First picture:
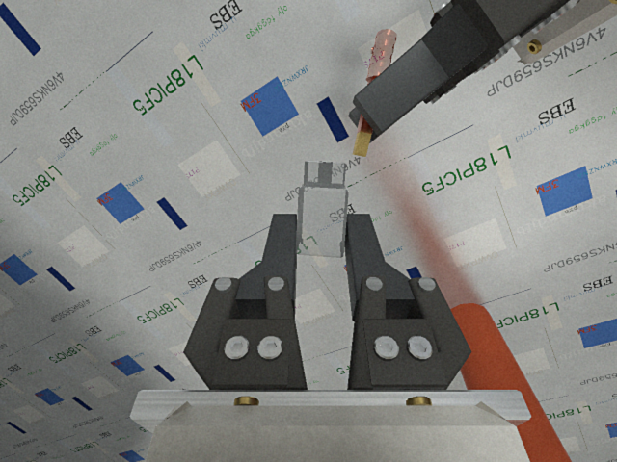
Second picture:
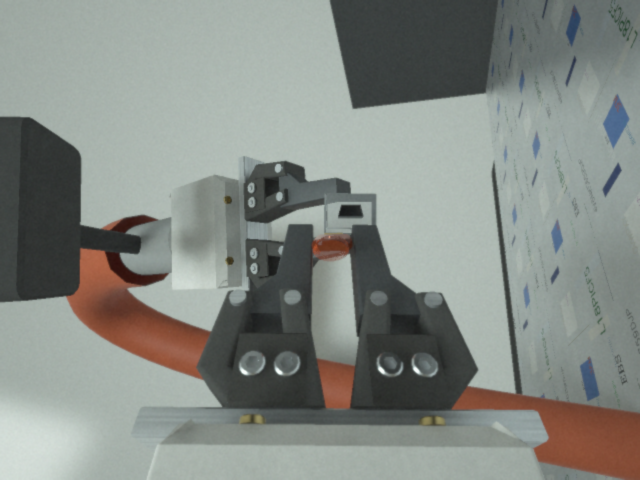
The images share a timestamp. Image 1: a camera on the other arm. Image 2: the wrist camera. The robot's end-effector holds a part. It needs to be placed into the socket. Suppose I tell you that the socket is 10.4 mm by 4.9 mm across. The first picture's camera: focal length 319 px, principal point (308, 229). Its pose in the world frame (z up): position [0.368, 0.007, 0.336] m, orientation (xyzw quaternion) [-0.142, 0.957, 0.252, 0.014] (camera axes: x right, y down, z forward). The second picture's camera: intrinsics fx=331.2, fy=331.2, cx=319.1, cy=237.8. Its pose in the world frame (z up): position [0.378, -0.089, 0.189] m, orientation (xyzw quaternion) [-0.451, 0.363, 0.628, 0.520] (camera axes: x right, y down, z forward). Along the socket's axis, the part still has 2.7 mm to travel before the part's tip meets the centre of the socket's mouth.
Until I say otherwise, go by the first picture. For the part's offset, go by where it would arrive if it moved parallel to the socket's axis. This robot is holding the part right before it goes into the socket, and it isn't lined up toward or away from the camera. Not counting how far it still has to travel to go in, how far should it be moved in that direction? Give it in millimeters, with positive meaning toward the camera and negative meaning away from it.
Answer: -6.4 mm

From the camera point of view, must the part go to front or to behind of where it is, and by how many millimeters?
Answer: To behind, 6.4 mm
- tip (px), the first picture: (358, 155)
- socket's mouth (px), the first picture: (325, 161)
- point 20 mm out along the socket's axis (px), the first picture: (329, 103)
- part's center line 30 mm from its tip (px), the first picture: (380, 61)
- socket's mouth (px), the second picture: (350, 210)
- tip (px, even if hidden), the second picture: (333, 237)
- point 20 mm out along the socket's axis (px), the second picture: (352, 203)
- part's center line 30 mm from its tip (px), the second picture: (331, 247)
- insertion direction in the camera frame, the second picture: [0.06, 0.04, 1.00]
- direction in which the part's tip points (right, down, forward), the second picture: [0.06, -0.10, 0.99]
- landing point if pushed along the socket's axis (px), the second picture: (333, 237)
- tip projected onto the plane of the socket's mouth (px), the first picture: (358, 163)

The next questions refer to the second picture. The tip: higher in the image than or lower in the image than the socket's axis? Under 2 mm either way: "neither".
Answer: lower

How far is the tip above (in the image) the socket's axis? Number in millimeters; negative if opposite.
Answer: -11.1
